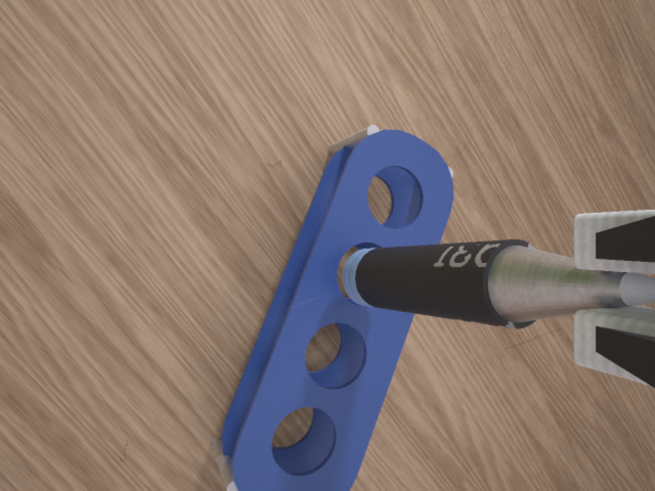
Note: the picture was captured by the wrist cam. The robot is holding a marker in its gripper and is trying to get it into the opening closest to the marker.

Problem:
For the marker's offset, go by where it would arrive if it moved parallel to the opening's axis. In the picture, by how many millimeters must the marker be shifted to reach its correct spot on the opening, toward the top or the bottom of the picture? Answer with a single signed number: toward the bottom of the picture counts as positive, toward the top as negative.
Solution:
-0.8 mm
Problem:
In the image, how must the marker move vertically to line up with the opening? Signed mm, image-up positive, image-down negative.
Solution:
+0.8 mm
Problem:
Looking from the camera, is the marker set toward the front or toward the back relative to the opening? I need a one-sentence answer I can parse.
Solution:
It is set toward the front.
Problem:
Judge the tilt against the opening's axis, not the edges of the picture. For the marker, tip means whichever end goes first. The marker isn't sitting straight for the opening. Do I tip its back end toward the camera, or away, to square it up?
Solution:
Toward
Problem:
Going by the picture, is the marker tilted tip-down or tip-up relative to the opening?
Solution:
tip-down
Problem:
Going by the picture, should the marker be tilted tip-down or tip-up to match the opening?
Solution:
tip-up
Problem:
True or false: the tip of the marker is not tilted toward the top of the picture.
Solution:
True
